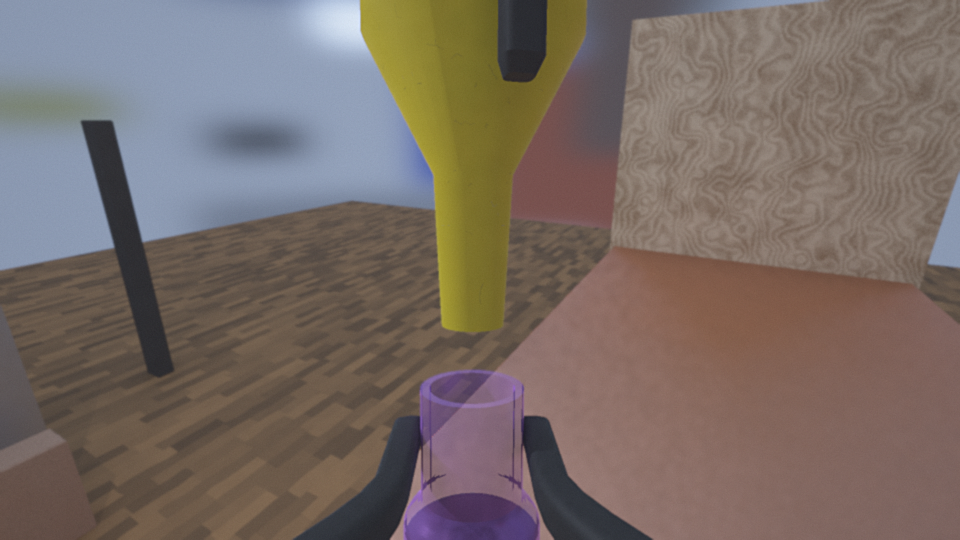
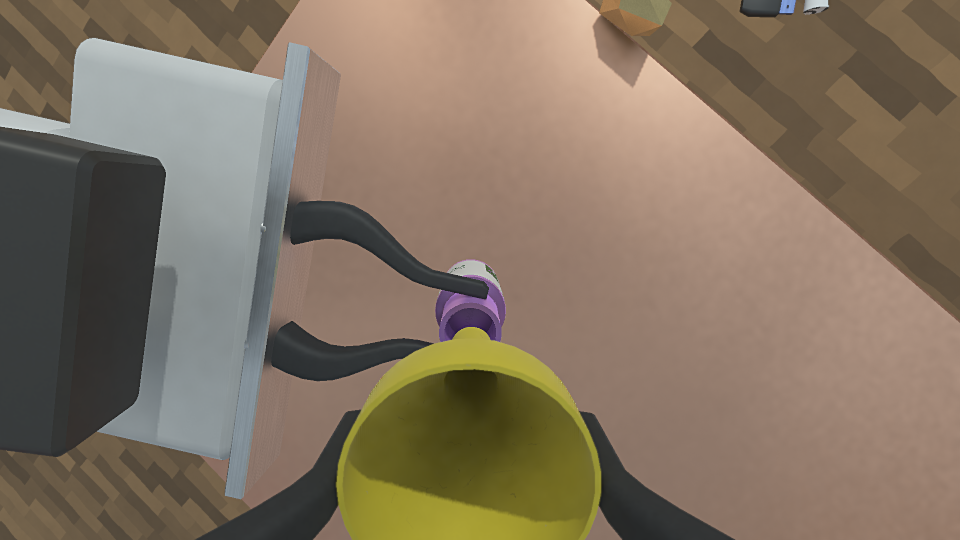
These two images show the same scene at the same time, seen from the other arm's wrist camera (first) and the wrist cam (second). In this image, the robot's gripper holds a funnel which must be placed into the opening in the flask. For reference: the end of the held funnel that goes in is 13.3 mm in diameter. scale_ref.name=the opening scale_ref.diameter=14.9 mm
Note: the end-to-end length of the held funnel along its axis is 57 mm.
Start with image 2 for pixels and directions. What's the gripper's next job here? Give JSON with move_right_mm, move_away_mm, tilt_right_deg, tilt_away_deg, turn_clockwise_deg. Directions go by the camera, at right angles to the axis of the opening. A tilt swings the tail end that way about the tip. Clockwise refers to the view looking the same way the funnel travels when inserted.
{"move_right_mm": -0.3, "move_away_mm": -0.1, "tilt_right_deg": 0, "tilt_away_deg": 0, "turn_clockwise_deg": 0}
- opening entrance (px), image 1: [472, 386]
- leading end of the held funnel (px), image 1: [472, 324]
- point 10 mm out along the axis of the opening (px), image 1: [472, 330]
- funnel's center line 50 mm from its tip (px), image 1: [473, 20]
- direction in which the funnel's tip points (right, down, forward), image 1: [0.00, 0.99, 0.10]
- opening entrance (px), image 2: [470, 333]
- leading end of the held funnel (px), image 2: [471, 346]
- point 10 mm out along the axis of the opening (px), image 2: [470, 344]
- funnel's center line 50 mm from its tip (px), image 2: [469, 459]
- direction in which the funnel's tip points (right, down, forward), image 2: [-0.01, -0.16, 0.99]
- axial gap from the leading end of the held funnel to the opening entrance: 11.0 mm
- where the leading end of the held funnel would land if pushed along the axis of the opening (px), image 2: [471, 333]
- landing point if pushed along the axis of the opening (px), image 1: [472, 386]
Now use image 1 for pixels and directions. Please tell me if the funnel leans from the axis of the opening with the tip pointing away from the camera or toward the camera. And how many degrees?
0 degrees
